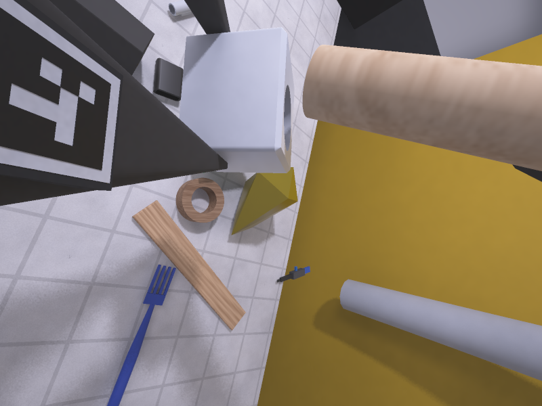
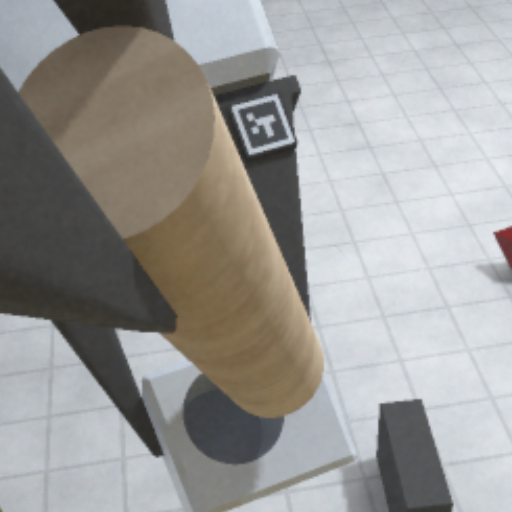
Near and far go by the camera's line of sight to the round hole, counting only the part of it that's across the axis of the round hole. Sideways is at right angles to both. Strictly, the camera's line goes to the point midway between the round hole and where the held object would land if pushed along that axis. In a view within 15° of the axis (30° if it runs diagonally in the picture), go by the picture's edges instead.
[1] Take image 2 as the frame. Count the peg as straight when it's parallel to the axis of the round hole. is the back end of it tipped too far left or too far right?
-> left
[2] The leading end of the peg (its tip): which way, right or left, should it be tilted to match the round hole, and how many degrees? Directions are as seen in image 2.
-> Left, 21°
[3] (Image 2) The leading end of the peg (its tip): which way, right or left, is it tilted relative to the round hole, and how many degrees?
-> Right, 21°
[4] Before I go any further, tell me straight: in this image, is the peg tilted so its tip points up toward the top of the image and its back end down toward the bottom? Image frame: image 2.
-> No
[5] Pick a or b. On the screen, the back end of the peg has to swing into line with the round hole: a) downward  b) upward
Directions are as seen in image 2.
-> a
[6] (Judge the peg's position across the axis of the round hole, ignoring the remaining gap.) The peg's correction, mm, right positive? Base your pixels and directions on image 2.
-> -9 mm
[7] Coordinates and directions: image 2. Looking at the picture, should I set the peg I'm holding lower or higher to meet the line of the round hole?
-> lower
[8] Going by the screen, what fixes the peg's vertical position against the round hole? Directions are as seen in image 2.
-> Bring it lower
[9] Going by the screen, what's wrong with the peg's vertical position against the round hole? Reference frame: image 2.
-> It's high
